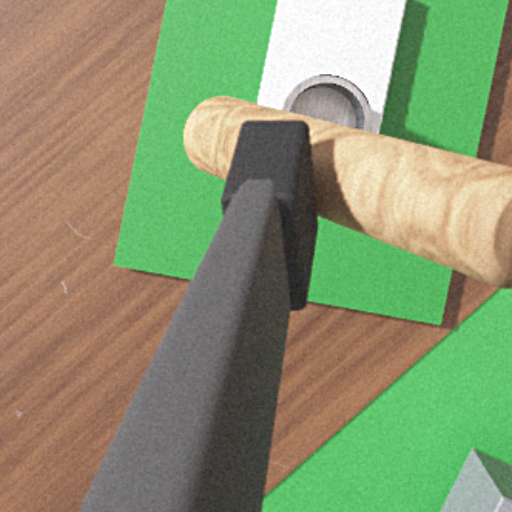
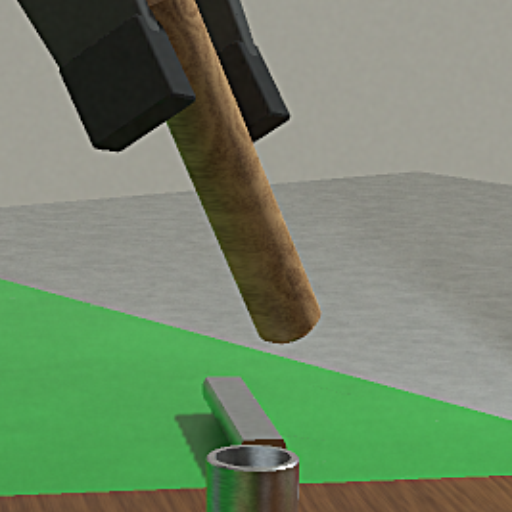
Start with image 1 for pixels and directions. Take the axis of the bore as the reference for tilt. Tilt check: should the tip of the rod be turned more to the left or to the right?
right
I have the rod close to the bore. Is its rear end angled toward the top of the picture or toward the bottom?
Bottom
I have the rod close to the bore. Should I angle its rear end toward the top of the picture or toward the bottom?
Top
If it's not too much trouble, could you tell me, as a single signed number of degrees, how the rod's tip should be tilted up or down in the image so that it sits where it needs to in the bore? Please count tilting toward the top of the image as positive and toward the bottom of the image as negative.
-8°
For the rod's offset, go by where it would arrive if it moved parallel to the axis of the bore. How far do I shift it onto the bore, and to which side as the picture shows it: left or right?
21.8 mm to the right
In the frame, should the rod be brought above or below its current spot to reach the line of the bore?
Above
